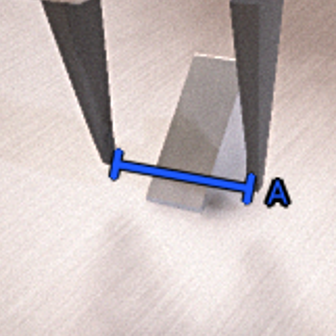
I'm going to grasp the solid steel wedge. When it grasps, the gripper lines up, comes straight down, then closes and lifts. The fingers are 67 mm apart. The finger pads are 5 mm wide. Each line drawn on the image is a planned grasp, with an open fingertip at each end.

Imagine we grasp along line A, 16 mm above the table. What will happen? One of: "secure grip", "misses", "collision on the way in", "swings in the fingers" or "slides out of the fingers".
misses
